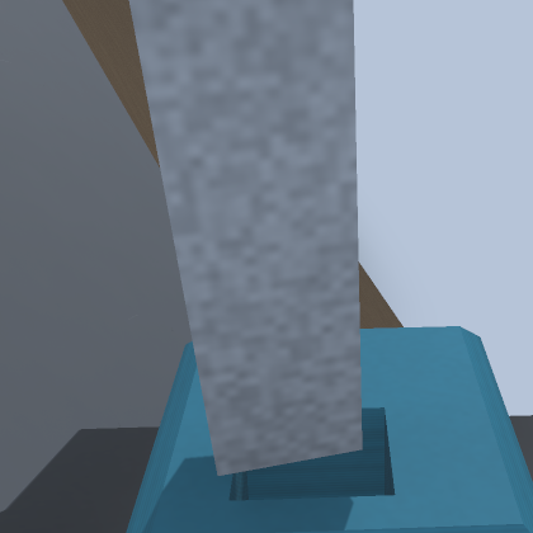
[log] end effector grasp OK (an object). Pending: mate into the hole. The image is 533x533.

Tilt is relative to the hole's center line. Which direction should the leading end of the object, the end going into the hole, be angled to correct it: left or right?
left
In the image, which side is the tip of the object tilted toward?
Right
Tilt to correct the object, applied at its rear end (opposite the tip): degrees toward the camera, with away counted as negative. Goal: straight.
-18°
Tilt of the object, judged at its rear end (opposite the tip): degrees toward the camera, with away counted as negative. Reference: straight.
18°
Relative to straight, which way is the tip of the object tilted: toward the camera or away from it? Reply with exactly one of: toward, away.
away
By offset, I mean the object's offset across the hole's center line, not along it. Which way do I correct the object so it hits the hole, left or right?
right
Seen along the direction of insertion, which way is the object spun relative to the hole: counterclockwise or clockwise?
It's spun counterclockwise.
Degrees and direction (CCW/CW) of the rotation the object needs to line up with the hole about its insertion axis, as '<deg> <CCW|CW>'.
10 CW
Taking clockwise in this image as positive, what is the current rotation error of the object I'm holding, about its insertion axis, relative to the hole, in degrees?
-10°
